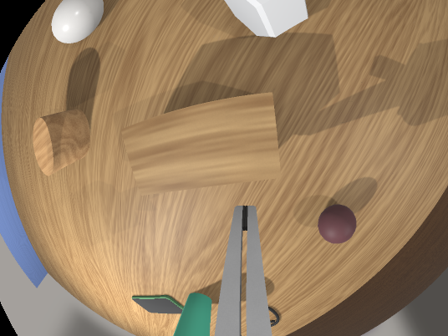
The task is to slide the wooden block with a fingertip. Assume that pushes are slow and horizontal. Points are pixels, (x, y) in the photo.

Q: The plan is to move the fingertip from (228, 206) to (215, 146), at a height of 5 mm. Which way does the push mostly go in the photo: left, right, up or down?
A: up

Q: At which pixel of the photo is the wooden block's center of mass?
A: (205, 140)

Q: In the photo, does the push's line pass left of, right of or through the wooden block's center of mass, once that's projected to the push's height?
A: Through it

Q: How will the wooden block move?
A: It slides along with almost no turn.
